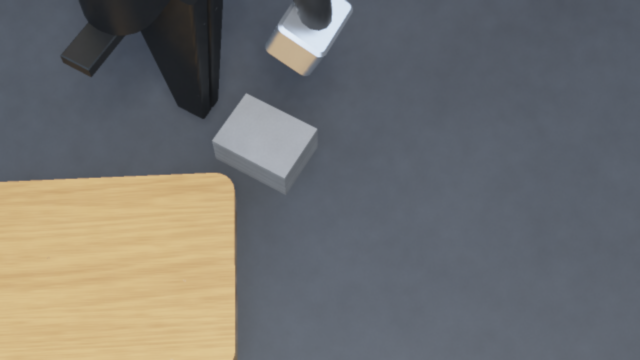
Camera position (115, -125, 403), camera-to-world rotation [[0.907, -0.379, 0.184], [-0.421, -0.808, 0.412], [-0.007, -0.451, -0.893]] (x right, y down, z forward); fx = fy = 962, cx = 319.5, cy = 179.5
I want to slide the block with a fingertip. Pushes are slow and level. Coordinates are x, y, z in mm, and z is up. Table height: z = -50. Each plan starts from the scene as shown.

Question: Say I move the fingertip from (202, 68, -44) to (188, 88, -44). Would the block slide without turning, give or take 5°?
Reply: No

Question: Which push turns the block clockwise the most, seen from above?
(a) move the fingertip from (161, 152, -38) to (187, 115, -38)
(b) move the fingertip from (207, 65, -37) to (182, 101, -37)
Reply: (b)

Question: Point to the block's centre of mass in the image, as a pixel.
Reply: (265, 143)

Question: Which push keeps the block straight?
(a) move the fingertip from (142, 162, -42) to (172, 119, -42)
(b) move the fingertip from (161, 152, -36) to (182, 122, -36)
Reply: (b)
